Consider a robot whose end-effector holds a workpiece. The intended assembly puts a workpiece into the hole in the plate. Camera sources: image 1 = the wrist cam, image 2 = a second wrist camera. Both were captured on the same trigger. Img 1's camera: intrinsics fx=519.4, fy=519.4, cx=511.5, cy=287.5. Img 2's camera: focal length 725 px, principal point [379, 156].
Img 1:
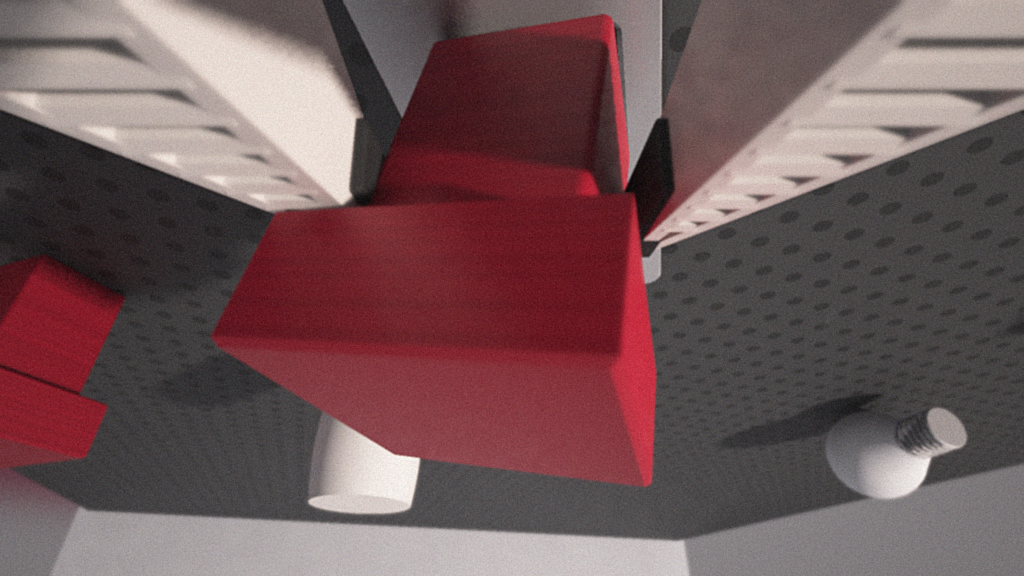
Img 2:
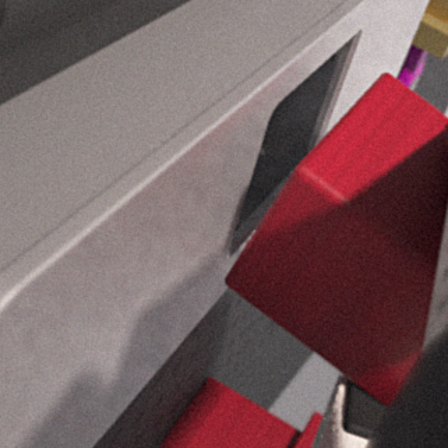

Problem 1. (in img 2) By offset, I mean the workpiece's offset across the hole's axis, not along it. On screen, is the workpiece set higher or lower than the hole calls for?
lower

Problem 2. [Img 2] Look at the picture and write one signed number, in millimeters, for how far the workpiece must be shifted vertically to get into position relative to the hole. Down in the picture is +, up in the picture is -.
-4.8 mm

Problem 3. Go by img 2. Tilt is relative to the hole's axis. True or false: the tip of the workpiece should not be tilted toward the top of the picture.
True

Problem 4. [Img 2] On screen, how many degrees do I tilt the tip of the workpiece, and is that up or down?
8°, down

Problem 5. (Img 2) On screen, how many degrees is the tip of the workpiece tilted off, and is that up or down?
8°, up

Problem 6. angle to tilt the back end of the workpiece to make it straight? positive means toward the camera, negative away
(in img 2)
+7°

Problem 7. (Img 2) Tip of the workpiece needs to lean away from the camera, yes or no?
Yes

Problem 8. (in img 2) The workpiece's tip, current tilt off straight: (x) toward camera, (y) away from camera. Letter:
x

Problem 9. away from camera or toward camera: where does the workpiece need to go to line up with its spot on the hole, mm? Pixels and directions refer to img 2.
away from camera, 5.9 mm
